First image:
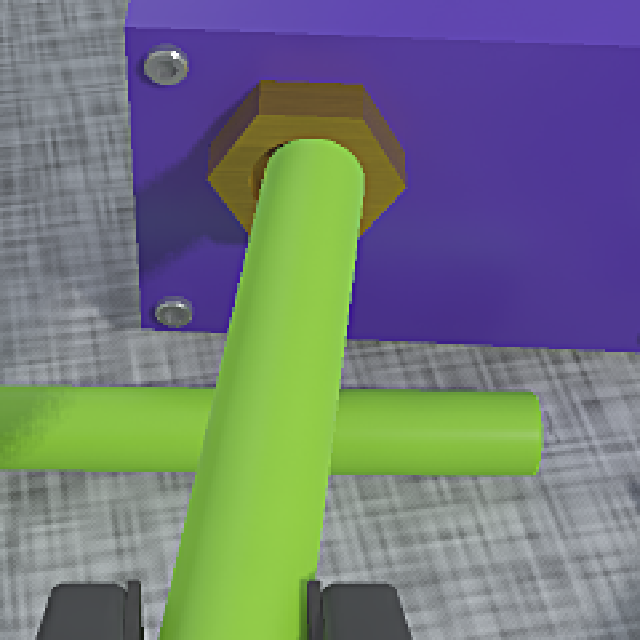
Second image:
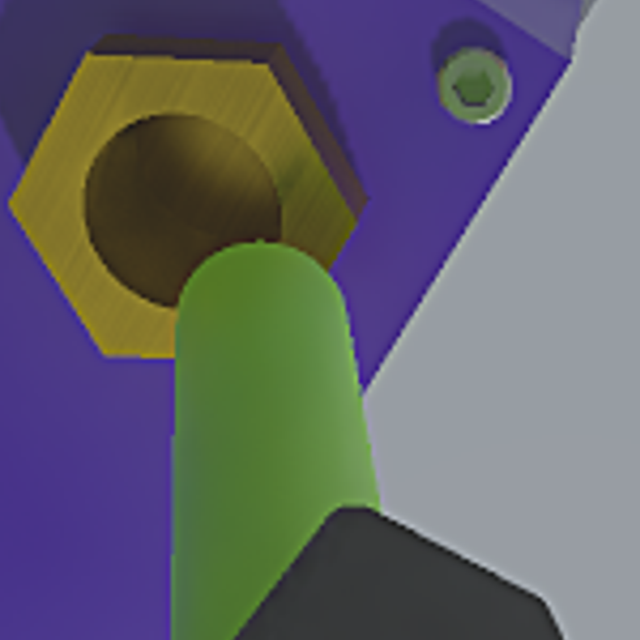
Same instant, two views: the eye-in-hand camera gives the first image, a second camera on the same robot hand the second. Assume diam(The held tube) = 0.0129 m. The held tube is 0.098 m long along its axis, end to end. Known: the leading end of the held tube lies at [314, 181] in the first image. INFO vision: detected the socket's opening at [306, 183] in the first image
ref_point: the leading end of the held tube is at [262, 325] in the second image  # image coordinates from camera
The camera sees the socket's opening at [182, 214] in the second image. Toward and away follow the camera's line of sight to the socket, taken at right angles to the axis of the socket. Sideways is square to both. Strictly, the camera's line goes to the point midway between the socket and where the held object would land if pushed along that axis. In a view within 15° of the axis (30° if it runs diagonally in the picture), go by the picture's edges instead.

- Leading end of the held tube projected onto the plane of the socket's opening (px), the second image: [281, 285]
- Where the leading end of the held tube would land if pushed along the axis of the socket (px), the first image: [315, 131]
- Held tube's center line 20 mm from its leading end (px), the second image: [269, 421]
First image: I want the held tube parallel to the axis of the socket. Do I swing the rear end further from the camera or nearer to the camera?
Further
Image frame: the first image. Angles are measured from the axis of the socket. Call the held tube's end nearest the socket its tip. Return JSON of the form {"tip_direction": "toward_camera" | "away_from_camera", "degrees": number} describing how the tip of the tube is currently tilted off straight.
{"tip_direction": "away_from_camera", "degrees": 9.3}
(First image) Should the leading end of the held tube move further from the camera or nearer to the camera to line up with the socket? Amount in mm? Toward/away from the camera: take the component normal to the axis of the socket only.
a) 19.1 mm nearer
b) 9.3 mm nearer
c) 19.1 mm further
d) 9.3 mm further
d
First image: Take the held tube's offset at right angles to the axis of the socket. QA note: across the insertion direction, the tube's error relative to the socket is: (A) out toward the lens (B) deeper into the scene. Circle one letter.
A
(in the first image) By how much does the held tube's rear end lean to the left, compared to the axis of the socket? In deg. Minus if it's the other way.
+4.8
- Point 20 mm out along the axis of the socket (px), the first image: [303, 288]
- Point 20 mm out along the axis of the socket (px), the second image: [129, 293]
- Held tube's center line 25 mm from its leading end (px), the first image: [293, 299]
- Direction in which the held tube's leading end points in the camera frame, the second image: [-0.14, -0.50, 0.86]
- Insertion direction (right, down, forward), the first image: [0.06, -0.72, 0.70]
